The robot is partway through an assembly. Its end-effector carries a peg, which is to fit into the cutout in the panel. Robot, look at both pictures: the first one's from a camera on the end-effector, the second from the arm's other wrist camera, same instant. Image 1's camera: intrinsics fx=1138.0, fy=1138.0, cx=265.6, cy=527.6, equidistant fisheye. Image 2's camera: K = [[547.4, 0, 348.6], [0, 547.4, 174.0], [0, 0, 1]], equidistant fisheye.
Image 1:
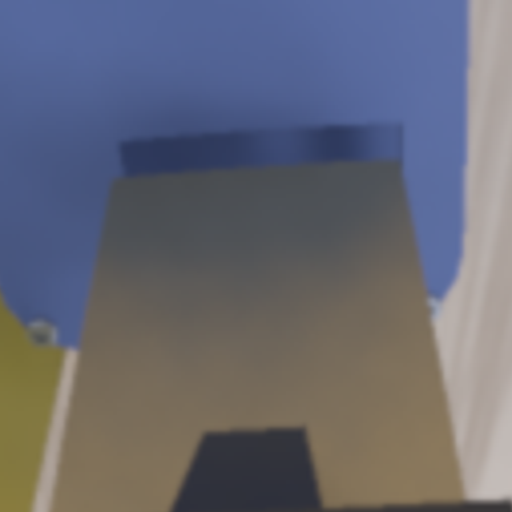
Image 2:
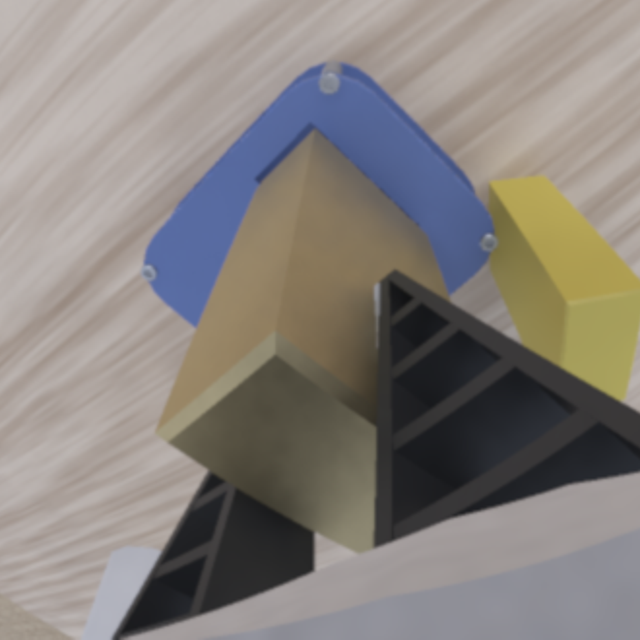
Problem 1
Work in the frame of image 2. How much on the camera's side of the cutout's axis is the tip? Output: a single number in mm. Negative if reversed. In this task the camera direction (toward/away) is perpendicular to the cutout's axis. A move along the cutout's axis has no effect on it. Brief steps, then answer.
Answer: Image 2: tip at x=343, y=209, cutout at x=337, y=203
Image 1: tip at x=260, y=225, cutout at x=265, y=195
Let g be the gap along the axis, d the offset away from image 2's camera, and s the offset to the right in image 2
s ≈ 1.5 mm
In image 2 it looks 1.4 mm out along the axis: 0.38 g + 0.93 d - 0.01 s = 1.4
In image 1 it looks 4.0 mm out along the axis: 0.48 g - 0.61 d + 0.63 s = 4.0
Solving: g = 5.5 mm, d = -0.7 mm
=> +0.7
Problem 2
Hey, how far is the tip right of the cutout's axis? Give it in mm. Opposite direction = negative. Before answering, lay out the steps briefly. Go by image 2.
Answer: Tip at x=343, y=209, cutout at x=337, y=203
Gap along the axis ≈ 5.5 mm
Pushed straight in, it lands at x=344, y=200
Its miss has a component of 6.1 px right
Scale that way ≈ 4.09 px/mm
Offset = 6.1 / 4.09 = 1.5 mm
=> +1.5
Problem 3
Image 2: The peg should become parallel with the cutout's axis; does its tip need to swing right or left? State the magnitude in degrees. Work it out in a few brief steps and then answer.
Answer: Tip at x=343, y=209
50 mm back along its center line: x=345, y=328
If it were straight, that would be at x=338, y=335
The difference has a component of 6.8 px right
At about 6.58 px/mm, that's 6.8 / 6.58 = 1.0 mm
Its back end leans asin(1.0 / 50) = 1° that way, so its tip points left
=> Right, 1°
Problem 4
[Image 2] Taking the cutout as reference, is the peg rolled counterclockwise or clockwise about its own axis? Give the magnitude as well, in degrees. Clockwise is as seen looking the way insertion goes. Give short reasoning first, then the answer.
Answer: Across its tip, its midline runs from x=318, y=233 to x=369, y=185
Matched to the cutout, that would run from x=318, y=233 to x=369, y=185
So it's rolled about 0°
=> 0°
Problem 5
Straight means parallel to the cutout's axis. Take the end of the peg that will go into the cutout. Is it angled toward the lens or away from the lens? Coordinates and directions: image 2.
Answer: Away from the lens
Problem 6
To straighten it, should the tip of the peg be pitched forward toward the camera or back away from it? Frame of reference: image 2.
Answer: The tip should be pitched forward toward the camera.
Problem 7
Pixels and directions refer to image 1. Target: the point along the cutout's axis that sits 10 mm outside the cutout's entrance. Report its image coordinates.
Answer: x=265, y=232
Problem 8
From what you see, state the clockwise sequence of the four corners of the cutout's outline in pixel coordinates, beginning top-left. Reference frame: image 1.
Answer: x=118, y=141, x=402, y=122, x=403, y=250, x=138, y=266
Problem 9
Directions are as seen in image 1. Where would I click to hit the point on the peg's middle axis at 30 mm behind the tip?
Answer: x=261, y=367
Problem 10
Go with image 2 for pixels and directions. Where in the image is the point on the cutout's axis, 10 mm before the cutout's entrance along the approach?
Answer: x=336, y=219
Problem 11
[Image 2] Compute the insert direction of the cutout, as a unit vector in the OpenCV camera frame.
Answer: [0.01, -0.33, 0.95]
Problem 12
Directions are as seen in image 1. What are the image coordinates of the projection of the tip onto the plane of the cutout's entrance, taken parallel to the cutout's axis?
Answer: x=261, y=205
